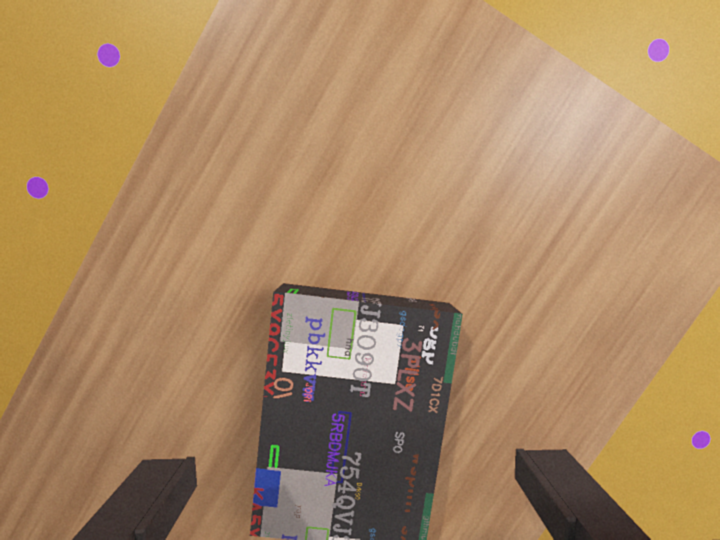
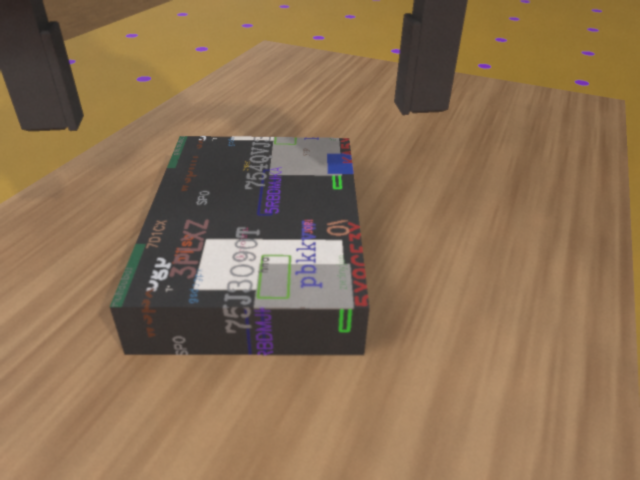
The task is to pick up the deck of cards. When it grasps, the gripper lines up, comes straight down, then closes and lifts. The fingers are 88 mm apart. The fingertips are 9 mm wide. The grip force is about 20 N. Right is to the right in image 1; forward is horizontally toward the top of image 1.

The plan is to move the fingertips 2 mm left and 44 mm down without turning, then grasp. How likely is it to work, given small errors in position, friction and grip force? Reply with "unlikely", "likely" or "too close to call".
likely

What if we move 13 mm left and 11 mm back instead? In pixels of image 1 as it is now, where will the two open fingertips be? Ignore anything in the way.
(151, 509) and (465, 500)

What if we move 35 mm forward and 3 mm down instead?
(194, 343) and (516, 337)

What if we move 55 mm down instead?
(250, 385) and (459, 381)

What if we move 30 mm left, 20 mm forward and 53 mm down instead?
(174, 341) and (389, 337)

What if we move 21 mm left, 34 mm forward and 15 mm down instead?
(140, 333) and (430, 328)

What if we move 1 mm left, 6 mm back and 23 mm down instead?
(223, 441) and (481, 435)

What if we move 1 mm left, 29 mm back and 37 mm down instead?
(239, 476) and (467, 470)
